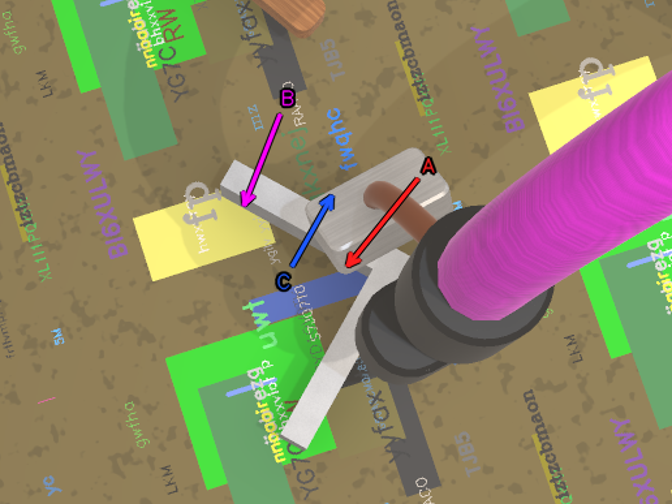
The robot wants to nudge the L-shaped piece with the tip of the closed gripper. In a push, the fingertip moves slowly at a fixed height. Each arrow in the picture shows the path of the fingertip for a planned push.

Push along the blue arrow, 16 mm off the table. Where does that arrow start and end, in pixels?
From (292, 265) to (331, 196)

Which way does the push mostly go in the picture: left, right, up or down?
up

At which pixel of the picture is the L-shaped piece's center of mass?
(326, 290)

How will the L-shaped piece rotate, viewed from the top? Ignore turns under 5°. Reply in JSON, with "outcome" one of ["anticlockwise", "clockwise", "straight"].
{"outcome": "clockwise"}
